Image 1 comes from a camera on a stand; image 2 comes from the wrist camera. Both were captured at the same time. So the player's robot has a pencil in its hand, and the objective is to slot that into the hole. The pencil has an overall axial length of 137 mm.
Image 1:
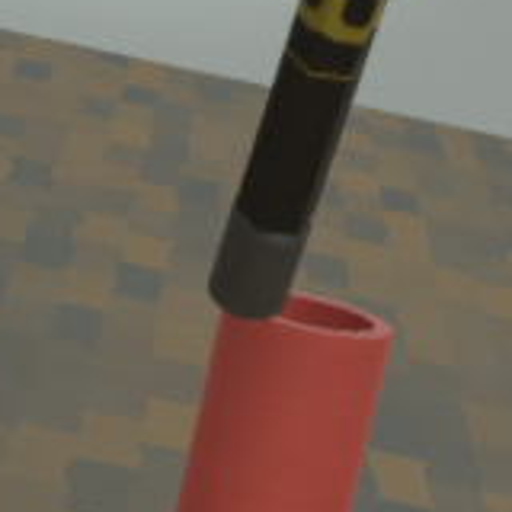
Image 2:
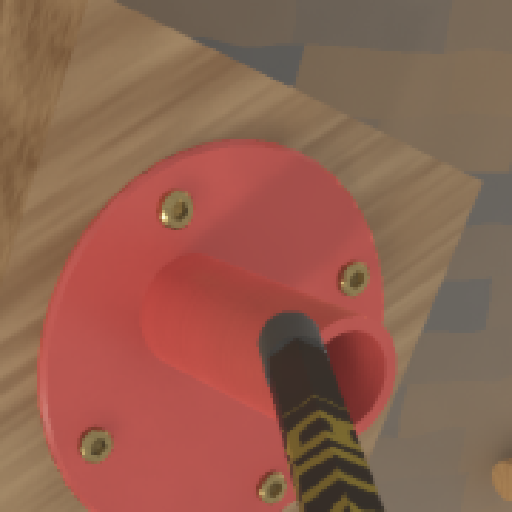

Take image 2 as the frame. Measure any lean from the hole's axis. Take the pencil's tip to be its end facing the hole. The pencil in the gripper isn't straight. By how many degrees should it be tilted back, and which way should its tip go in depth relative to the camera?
27°, tip toward the camera
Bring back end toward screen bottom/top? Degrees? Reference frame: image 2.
Toward screen top, 14°
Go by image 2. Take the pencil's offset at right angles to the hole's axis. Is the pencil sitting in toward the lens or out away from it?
in
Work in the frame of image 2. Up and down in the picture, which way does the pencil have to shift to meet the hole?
Down
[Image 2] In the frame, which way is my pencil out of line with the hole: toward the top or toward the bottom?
top
